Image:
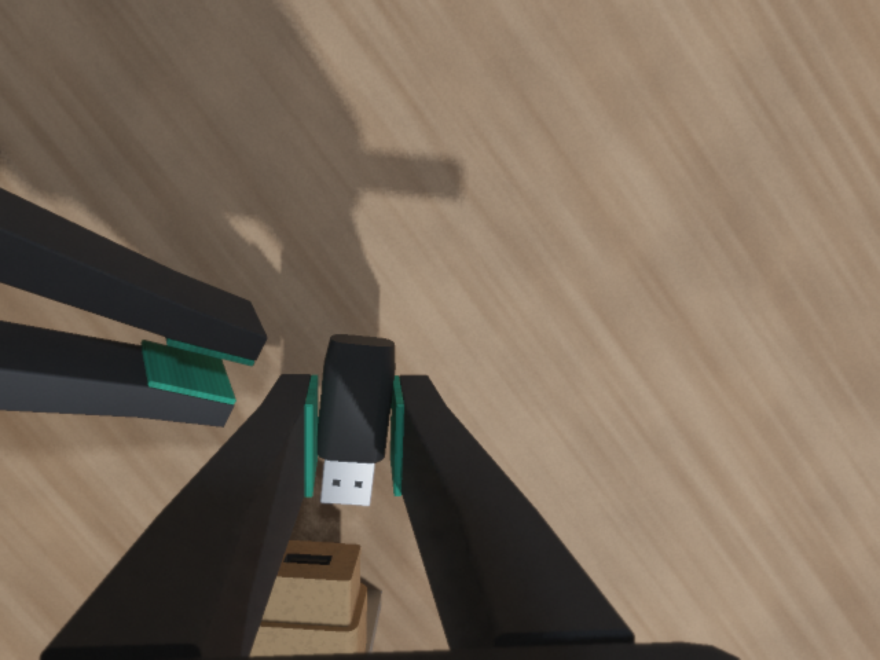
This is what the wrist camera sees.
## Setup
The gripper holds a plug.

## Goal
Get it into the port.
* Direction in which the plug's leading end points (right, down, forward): [-0.13, 0.96, 0.26]

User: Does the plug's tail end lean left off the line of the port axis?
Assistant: No

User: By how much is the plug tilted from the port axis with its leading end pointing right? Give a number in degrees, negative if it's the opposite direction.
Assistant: -5

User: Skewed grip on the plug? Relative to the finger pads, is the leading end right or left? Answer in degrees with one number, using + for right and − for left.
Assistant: -5
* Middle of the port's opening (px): [308, 559]
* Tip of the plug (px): [345, 500]
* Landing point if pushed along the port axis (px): [344, 577]

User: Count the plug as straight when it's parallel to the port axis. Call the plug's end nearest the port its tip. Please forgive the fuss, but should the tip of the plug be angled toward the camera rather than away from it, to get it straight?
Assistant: Yes

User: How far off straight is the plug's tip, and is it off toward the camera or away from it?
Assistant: 3°, away from the camera
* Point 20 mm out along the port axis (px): [308, 488]
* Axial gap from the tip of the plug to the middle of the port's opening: 21.3 mm
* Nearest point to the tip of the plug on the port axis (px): [308, 484]

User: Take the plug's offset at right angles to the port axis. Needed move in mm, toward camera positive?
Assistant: -9.6 mm

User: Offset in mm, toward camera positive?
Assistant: 9.6 mm

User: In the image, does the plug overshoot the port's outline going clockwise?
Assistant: No.

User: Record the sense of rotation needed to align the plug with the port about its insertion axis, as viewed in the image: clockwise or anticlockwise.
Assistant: clockwise
